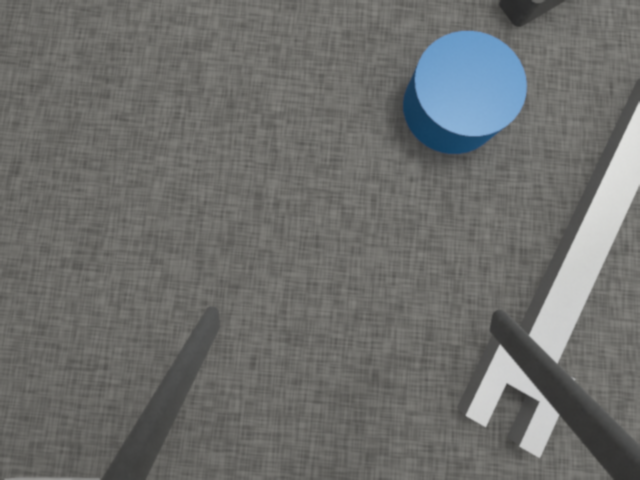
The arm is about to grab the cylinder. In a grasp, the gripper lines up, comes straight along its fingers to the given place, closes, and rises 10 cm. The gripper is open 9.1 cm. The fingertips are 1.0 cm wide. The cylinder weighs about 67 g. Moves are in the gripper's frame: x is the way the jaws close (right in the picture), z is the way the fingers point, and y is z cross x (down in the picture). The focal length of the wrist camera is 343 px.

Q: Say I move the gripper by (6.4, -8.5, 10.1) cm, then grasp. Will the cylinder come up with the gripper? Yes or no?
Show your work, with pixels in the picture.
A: Open fingertips: (378, 83) and (545, 85)
Their height above the table: 2.4 cm
Way in: clear.
The fingers overlap it by 0.5 cm from their tips.
Width at the pads: 5.9 cm
Once gripped, the pads press on it head-on.
Weight: about 67 g
Center of mass: (460, 95)
The pads can hold that.
Answer: Yes
